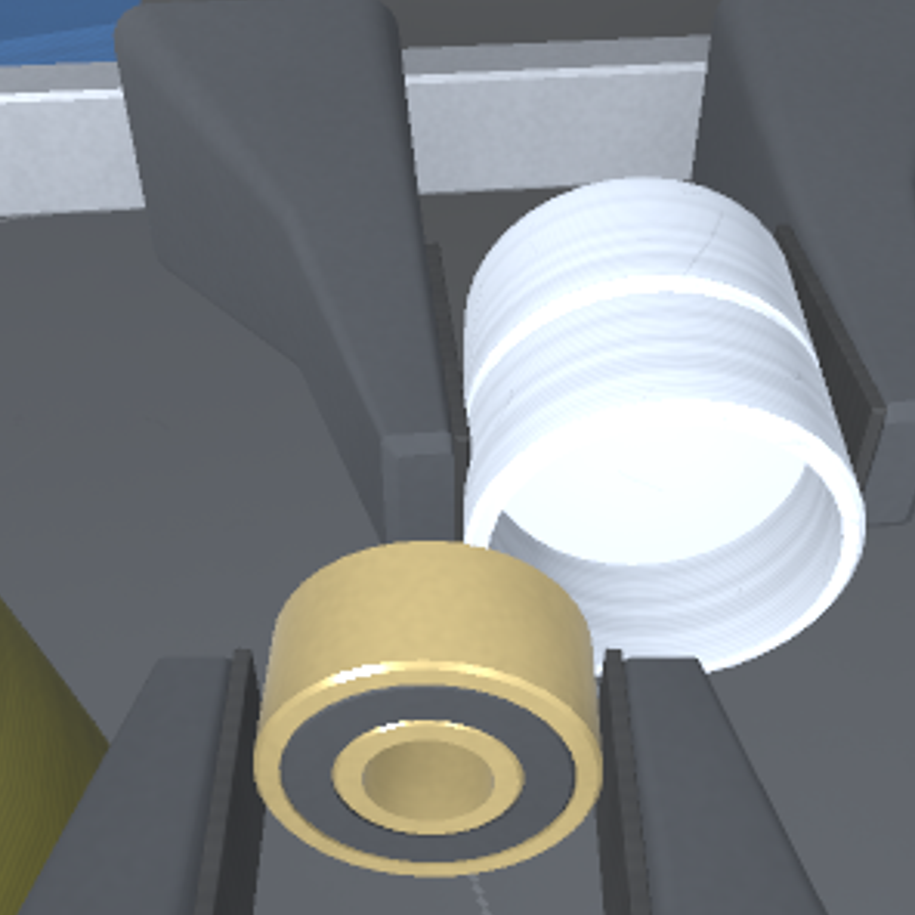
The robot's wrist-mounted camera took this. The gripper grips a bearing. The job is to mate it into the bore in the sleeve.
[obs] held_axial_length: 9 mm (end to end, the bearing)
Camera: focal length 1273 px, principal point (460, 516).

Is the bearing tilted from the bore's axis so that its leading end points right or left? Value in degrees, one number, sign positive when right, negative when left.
0

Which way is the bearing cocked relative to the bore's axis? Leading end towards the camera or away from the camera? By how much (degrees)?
Away, 3°

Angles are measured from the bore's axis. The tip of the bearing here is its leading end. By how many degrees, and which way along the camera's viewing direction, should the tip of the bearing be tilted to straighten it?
3° toward the camera

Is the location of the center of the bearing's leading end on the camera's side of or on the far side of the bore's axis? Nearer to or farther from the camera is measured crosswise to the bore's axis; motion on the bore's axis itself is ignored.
Far side

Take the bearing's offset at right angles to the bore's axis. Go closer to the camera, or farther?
Closer.

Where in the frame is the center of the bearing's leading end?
(432, 657)

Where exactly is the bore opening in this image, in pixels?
(663, 559)

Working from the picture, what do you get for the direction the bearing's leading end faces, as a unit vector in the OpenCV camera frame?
[0.01, -0.67, 0.75]

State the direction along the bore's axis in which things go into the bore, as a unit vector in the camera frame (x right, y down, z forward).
[0.00, -0.70, 0.71]

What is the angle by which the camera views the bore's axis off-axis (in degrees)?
47°

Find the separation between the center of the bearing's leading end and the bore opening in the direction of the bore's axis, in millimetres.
1.6 mm

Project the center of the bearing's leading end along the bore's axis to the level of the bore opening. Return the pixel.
(433, 636)
